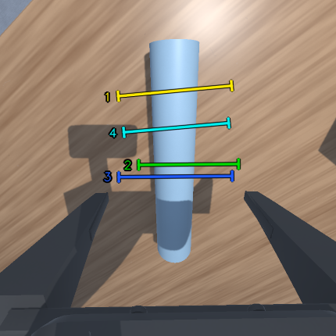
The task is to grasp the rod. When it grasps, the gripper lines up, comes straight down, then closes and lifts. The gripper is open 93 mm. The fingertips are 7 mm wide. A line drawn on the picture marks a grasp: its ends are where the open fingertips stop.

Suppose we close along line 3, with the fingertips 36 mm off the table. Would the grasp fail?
Yes
